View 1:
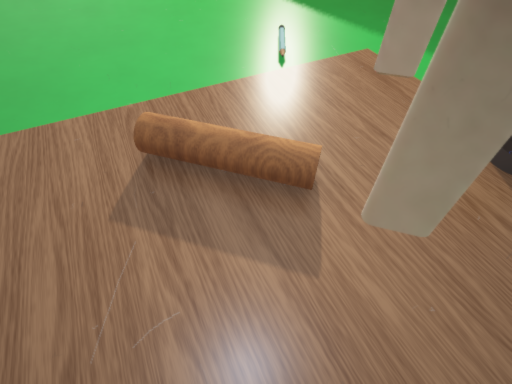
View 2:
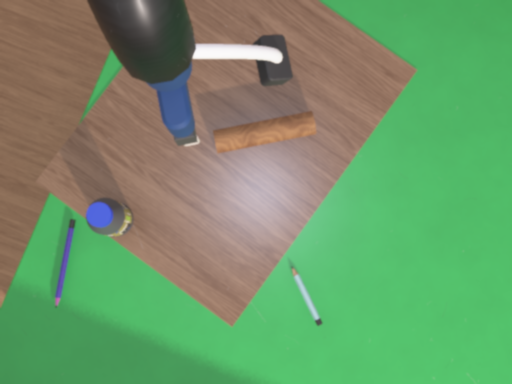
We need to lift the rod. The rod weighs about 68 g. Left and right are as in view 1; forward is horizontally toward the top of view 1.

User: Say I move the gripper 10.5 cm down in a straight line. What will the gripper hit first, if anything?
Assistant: The table
